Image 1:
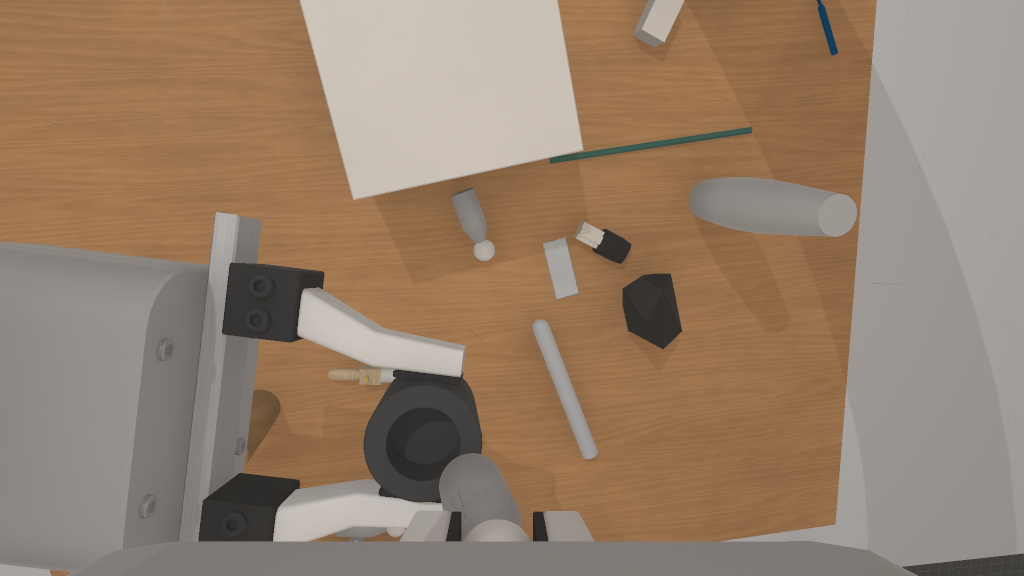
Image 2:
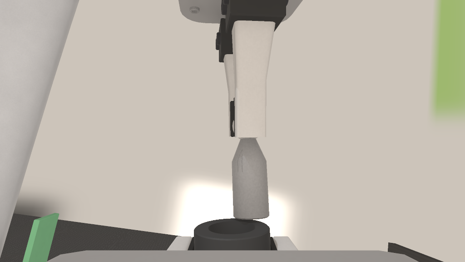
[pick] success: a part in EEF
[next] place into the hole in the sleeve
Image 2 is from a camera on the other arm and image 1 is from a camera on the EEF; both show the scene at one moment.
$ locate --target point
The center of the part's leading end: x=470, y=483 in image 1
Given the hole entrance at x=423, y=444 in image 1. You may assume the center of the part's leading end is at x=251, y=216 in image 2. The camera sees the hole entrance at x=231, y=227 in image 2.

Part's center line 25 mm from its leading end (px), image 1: x=486, y=528
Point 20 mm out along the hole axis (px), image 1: x=418, y=472
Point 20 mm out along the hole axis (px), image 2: x=230, y=171
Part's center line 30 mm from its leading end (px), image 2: x=248, y=144
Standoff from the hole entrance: 0.7 mm
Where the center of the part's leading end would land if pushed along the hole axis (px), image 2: x=251, y=218
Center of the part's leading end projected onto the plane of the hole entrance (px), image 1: x=470, y=482
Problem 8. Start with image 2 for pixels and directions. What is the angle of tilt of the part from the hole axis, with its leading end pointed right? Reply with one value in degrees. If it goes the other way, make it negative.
1
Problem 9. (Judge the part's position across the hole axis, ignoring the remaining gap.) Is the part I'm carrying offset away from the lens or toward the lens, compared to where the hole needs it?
It's offset away from the lens.
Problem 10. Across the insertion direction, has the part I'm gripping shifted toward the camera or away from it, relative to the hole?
It has shifted away from the camera.
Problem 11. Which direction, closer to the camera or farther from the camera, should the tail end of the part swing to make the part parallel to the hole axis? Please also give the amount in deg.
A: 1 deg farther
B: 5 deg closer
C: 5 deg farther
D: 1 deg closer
B
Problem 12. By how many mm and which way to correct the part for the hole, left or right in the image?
7.6 mm left
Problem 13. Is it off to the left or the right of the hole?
right
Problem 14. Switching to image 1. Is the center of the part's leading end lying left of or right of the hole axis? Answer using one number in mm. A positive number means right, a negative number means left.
11.1
